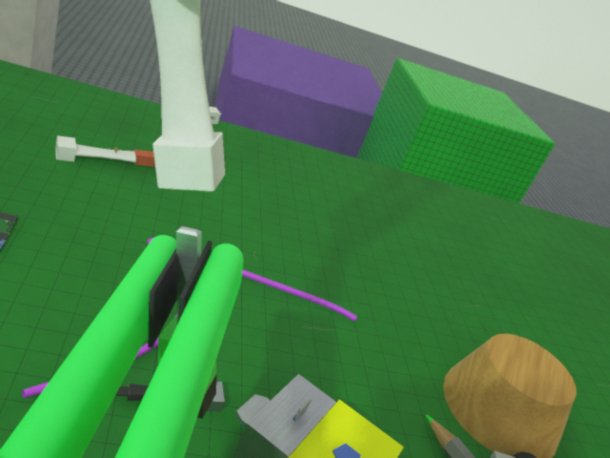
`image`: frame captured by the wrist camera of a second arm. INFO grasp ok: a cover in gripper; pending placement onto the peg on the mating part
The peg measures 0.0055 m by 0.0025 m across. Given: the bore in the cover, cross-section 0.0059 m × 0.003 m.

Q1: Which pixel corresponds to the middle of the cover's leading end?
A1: [192, 181]
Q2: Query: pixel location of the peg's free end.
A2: [189, 229]
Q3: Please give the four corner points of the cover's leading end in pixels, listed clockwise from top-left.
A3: [172, 171], [225, 174], [214, 192], [157, 188]
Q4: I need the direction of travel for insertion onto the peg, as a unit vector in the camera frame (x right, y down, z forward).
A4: [-0.10, 0.87, 0.48]
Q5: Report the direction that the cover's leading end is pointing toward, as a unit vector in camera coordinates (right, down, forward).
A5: [0.00, 0.88, 0.47]
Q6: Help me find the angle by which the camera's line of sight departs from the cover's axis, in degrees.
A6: 67.1 deg
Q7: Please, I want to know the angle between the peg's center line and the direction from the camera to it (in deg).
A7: 60.6 deg
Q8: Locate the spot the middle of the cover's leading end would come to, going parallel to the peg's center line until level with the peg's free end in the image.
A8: [192, 226]
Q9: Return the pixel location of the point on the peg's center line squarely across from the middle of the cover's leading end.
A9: [189, 184]
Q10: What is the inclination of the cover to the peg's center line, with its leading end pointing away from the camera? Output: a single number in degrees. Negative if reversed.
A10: -2.0
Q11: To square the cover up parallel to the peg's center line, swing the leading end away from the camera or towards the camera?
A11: Away
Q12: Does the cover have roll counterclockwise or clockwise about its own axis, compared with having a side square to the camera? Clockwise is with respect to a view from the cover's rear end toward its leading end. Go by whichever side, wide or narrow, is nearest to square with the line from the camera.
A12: Clockwise
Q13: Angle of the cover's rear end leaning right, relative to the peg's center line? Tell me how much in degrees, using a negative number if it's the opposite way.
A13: -5.4
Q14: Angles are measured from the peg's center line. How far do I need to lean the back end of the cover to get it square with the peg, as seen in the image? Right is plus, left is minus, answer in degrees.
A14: 5.4°
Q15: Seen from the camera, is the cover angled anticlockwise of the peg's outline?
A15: Yes
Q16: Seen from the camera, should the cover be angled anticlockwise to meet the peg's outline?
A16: No
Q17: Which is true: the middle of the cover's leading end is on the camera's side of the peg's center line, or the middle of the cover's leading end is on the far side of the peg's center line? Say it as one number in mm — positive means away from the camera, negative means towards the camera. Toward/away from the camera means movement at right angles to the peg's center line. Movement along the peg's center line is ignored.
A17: 1.4
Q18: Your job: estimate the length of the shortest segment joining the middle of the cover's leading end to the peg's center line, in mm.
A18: 1.6 mm
